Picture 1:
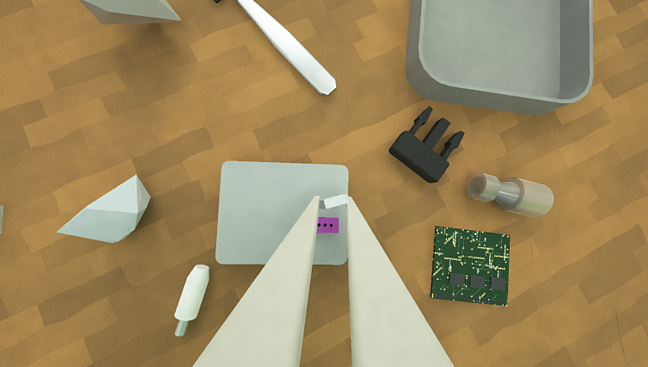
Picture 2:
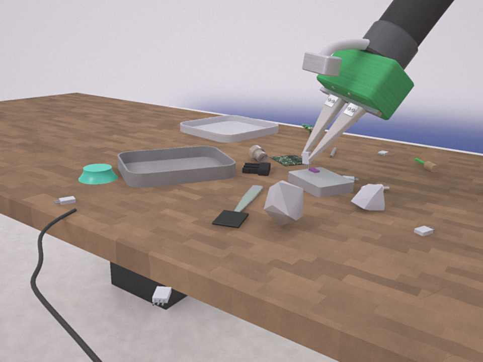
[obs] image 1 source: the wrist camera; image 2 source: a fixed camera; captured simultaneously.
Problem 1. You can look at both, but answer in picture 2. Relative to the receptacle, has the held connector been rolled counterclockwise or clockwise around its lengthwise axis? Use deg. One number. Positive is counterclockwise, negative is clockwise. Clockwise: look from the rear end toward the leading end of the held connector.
16
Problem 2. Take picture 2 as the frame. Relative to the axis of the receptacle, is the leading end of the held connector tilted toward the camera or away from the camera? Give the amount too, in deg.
Toward, 6 degrees
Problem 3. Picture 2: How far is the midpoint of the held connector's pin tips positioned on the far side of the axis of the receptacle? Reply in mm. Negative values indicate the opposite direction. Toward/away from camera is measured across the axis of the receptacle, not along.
-7.9
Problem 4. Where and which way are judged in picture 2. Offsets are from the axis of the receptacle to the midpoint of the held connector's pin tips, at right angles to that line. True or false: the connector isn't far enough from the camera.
True
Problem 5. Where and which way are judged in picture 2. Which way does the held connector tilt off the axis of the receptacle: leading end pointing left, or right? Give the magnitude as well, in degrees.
Right, 5 degrees
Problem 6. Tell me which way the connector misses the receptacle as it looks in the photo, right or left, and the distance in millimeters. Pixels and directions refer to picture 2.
Left, 10.4 millimeters
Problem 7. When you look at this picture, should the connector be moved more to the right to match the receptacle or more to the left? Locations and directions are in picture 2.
right
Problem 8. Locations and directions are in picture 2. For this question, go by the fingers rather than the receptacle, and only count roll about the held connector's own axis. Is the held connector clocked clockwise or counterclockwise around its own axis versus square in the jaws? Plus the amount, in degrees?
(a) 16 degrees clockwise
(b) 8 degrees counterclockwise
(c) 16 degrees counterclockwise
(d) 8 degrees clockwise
c
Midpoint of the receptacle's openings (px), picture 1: [325, 225]
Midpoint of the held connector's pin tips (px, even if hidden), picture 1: [326, 202]
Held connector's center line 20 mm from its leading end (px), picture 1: [334, 201]
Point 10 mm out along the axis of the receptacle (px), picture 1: [326, 226]
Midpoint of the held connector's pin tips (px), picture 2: [306, 168]
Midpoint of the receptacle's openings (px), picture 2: [314, 169]
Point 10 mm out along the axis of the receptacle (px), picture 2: [314, 162]
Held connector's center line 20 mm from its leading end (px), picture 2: [306, 154]
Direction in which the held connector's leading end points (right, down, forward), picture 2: [0.04, 0.98, 0.21]
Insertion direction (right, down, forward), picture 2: [-0.03, 0.95, 0.31]
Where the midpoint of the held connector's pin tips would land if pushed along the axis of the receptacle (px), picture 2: [306, 170]
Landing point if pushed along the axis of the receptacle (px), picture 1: [325, 202]
